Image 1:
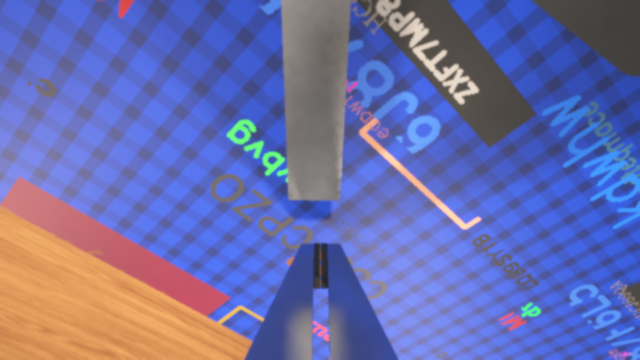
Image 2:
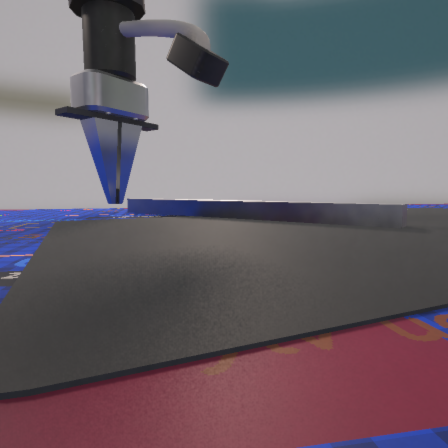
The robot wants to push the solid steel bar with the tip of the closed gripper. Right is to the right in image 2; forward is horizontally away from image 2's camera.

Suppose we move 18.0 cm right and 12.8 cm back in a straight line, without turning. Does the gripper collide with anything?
Yes.
